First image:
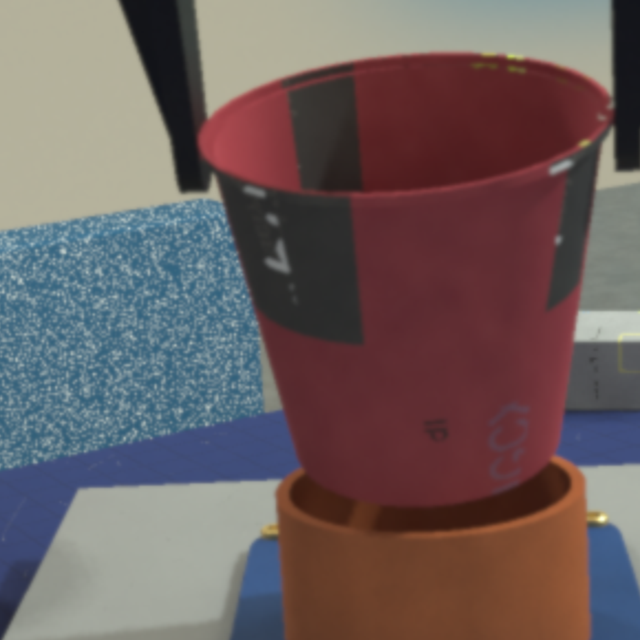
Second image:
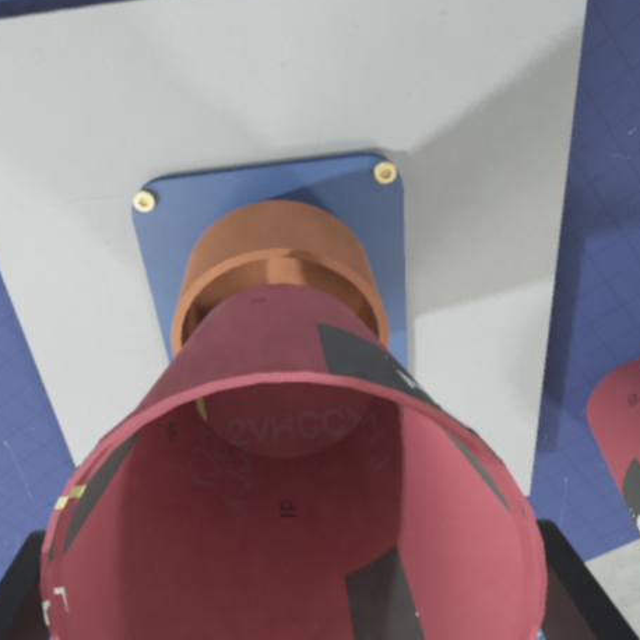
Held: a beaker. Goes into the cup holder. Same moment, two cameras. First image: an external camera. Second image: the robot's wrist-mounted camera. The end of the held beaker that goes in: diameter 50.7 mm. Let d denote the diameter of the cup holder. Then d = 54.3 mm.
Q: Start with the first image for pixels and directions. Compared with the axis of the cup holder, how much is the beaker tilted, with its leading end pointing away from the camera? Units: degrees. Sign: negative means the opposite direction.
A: 12
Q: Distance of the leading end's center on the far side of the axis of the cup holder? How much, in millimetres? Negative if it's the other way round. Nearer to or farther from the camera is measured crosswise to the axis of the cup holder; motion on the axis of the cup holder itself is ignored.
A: 3.2
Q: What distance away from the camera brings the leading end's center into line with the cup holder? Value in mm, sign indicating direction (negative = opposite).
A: -3.2
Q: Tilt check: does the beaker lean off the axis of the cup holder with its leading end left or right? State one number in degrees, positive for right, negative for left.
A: 1
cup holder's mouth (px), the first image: [428, 485]
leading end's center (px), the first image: [426, 439]
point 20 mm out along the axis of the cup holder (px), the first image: [424, 385]
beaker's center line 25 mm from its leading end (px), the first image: [418, 322]
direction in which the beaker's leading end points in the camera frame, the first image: [0.12, 0.89, 0.44]
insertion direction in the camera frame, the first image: [0.08, 0.97, 0.25]
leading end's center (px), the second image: [281, 374]
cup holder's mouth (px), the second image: [279, 344]
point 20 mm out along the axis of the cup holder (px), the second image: [281, 396]
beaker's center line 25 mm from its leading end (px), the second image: [284, 432]
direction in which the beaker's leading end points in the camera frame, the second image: [0.02, -0.23, 0.97]
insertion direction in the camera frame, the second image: [0.01, -0.43, 0.90]
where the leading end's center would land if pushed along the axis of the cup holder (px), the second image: [281, 353]
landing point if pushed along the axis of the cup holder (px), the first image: [428, 480]
